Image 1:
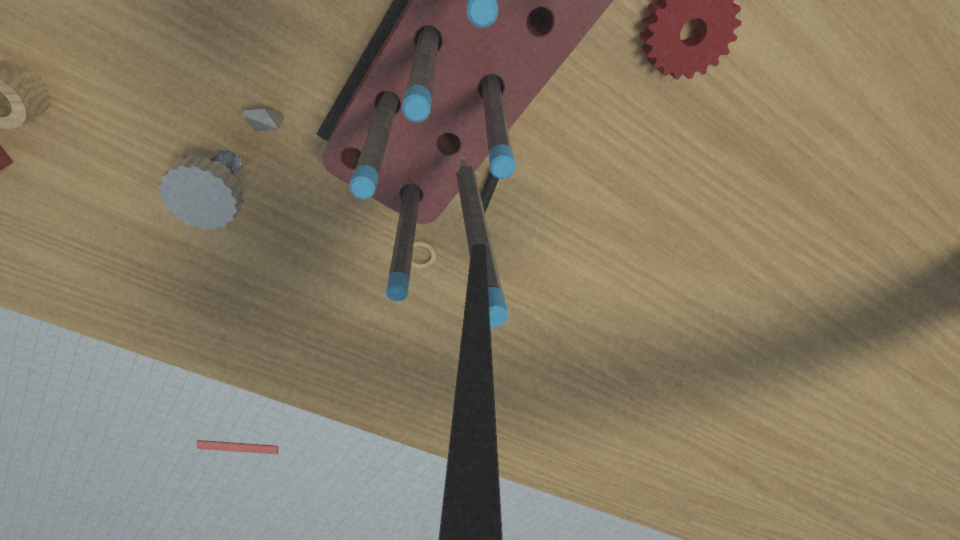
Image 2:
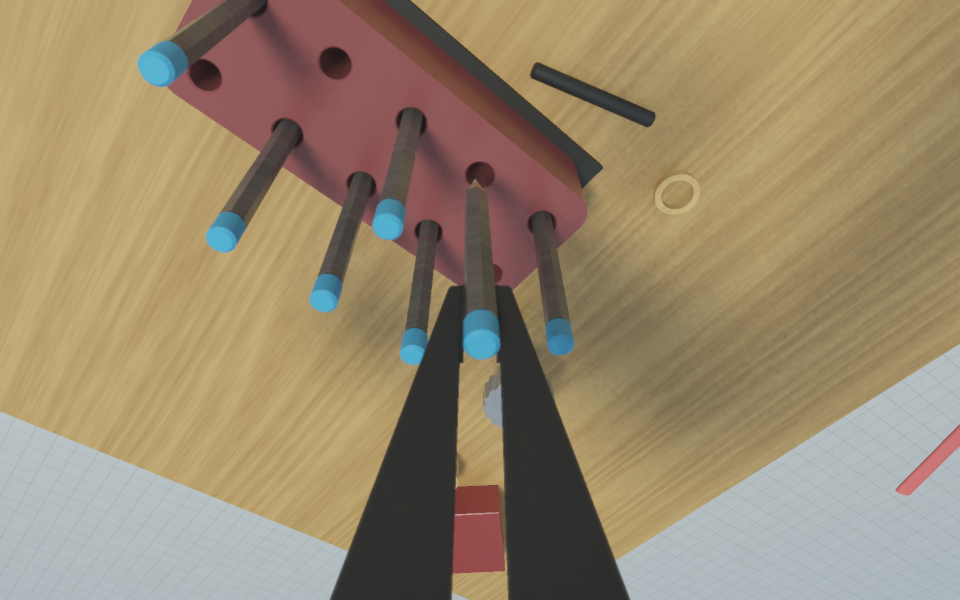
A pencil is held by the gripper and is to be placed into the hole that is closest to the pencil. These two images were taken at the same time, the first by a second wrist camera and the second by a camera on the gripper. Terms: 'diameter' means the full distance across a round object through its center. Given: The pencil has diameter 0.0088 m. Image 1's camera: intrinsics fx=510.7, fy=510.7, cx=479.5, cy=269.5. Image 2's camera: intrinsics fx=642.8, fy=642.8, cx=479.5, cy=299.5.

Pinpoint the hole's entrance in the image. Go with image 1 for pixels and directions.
[448, 144]
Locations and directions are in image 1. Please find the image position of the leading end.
[462, 156]
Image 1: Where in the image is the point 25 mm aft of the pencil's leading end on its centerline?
[467, 183]
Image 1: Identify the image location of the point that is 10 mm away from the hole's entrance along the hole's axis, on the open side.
[448, 153]
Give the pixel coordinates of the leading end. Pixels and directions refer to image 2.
[475, 180]
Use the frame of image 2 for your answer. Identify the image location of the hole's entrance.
[480, 175]
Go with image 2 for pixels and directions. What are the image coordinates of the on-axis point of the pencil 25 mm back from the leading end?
[476, 206]
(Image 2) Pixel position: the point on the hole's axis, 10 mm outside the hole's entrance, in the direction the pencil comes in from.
[480, 187]
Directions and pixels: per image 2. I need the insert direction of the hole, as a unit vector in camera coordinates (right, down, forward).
[0.00, -0.59, 0.80]
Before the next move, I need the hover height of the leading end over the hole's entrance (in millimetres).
18
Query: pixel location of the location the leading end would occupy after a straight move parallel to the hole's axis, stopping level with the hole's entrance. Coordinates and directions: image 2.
[475, 160]
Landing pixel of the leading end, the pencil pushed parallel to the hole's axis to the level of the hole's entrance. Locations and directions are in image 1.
[462, 140]
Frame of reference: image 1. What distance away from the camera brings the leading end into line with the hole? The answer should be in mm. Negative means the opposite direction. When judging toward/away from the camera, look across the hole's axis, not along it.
3
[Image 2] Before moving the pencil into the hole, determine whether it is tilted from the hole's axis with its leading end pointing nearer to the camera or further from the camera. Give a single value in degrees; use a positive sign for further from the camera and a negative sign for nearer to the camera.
5
